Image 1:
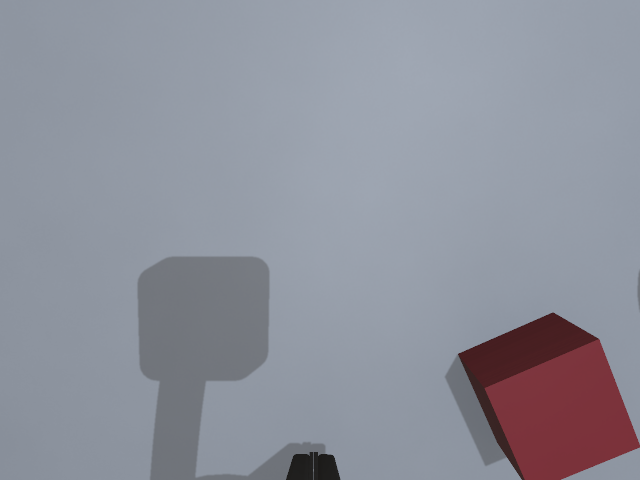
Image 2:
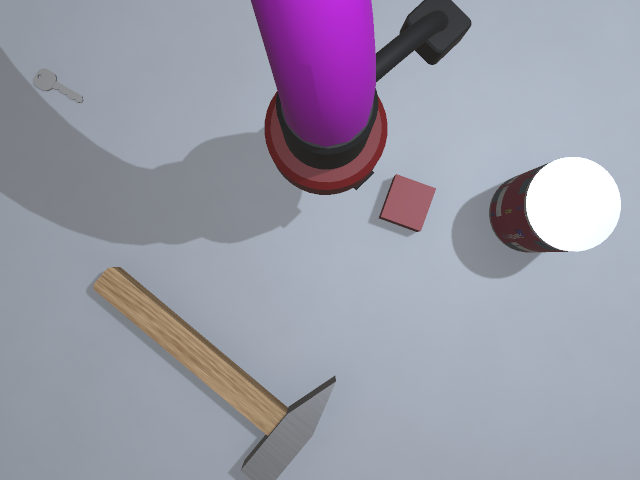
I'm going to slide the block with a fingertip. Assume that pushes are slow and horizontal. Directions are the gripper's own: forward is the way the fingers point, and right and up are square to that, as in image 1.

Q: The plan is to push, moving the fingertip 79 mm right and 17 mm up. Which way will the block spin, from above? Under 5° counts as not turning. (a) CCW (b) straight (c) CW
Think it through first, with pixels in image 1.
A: The push goes from [313, 465] to [532, 425].
In image 1, it goes mostly right.
The center of mass is at [542, 397].
The push's line passes below the center of mass.
Pushing right, below the center of mass, turns it counterclockwise.
Answer: a
